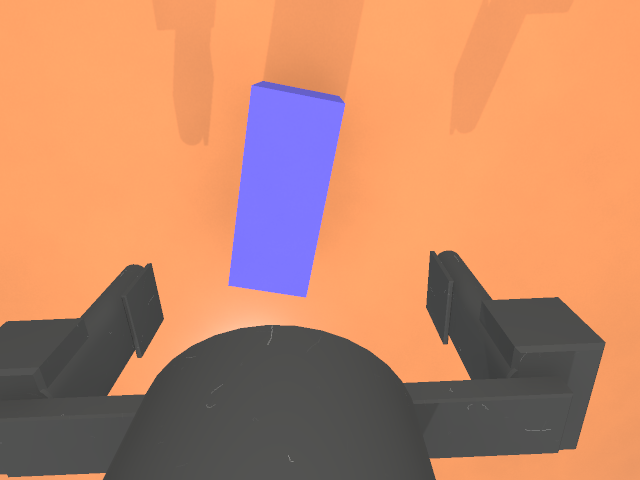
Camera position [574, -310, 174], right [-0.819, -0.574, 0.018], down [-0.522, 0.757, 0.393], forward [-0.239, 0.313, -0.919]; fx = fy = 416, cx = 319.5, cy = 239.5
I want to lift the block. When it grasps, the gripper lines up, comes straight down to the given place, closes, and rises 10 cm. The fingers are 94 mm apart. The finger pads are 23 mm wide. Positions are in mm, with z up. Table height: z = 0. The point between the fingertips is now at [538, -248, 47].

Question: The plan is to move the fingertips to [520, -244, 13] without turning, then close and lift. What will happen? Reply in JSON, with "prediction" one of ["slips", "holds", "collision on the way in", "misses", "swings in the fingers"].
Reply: {"prediction": "holds"}

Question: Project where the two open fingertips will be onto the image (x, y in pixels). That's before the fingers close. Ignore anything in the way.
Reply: [218, 278] and [433, 269]

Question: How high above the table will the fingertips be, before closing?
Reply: 13 mm

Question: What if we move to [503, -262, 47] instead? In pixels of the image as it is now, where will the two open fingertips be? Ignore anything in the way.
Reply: [266, 311] and [528, 300]

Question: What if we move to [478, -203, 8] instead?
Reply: [253, 375] and [440, 366]

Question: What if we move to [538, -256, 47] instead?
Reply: [169, 274] and [443, 262]
